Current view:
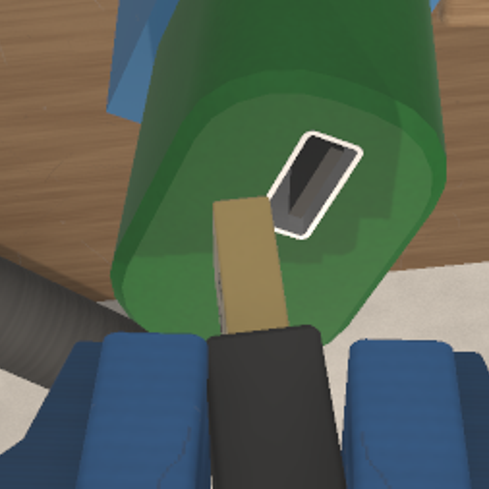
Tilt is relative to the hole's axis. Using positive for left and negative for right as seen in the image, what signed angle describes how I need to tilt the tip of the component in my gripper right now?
-11°

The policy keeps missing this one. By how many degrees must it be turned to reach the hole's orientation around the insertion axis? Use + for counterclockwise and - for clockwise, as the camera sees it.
-22°

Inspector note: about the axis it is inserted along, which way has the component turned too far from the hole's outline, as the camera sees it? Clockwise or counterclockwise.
counterclockwise

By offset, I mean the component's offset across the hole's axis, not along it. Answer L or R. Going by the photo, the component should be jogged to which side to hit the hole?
R

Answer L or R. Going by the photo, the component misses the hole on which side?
L

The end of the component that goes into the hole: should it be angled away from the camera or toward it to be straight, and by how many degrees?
Away from the camera, 13°

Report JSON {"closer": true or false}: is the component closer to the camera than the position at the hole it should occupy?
{"closer": true}
